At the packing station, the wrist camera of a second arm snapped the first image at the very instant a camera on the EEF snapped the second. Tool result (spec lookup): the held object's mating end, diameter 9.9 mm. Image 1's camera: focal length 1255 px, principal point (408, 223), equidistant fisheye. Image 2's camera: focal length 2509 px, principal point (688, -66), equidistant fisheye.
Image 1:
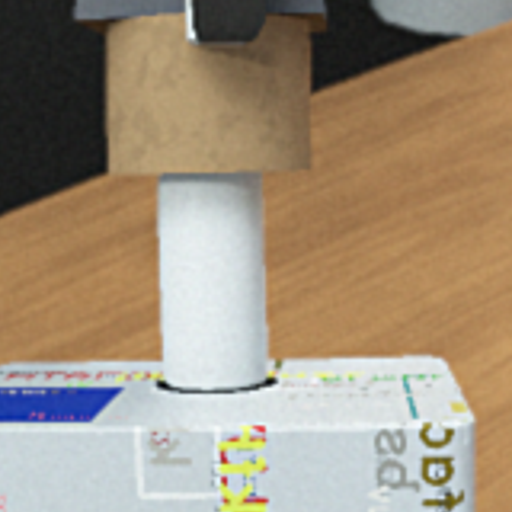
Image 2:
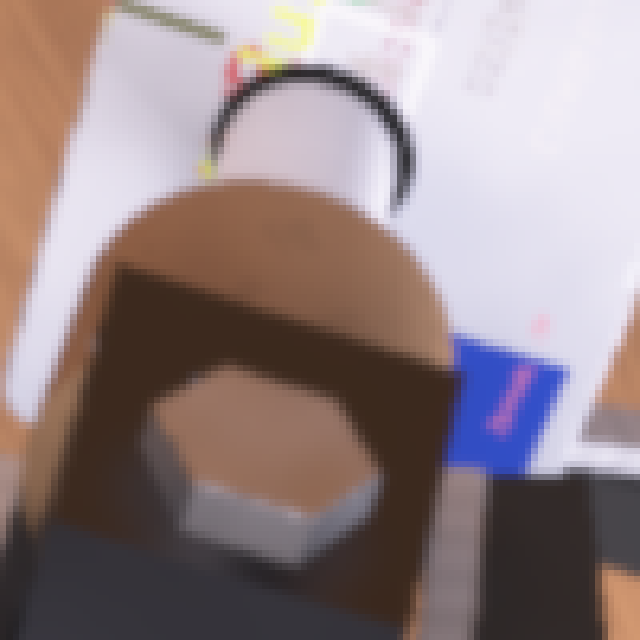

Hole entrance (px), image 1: (216, 382)
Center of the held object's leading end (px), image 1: (216, 380)
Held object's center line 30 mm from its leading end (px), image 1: (208, 64)
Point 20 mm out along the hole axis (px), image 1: (210, 171)
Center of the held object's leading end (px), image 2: (309, 156)
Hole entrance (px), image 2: (312, 155)
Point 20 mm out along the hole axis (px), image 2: (266, 345)
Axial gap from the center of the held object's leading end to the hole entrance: 0.000 m
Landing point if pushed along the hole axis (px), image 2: (309, 155)
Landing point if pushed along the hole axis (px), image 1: (216, 382)
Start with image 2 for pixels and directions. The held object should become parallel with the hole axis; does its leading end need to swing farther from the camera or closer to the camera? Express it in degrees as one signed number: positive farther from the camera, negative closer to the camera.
0
